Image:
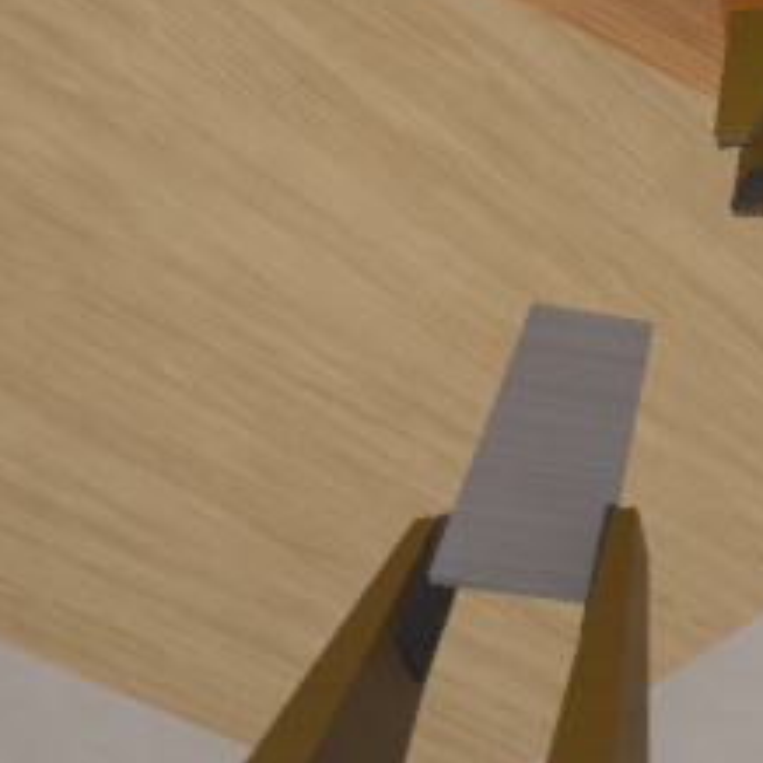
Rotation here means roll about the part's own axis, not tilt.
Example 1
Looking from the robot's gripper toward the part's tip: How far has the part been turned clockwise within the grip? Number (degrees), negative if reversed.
16
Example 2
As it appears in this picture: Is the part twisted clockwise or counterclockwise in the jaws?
Clockwise
